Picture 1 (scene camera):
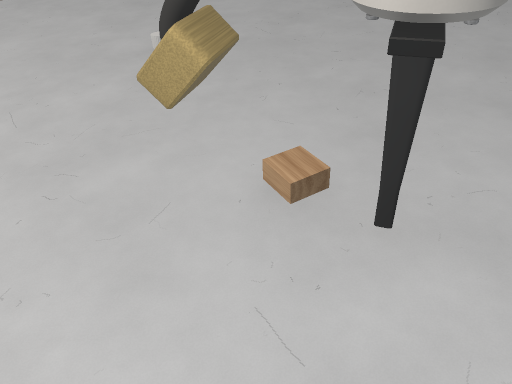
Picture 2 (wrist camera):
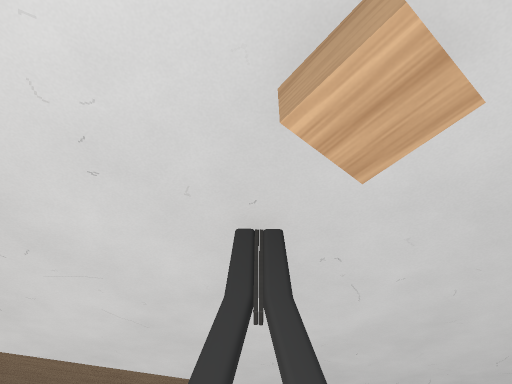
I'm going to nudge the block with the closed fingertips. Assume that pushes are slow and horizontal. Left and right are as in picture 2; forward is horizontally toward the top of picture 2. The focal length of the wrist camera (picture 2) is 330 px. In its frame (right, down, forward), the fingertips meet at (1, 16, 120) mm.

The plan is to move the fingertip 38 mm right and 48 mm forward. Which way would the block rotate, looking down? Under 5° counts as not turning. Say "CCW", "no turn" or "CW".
CCW

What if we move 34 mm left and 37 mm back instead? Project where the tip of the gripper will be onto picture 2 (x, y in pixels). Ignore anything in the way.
(182, 286)
